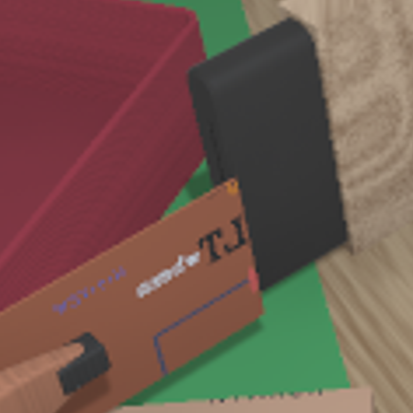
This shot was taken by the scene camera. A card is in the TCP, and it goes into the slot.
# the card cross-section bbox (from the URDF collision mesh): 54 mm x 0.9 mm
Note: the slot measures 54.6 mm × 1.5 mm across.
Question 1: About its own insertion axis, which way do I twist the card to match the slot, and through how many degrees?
Counterclockwise, through 4 degrees.
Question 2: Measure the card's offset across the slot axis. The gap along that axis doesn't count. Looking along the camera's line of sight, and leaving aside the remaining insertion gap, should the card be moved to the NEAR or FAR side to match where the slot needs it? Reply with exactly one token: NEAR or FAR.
FAR
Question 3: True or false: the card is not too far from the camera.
True
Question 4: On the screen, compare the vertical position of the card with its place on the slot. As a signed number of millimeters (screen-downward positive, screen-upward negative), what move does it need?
-16.4 mm
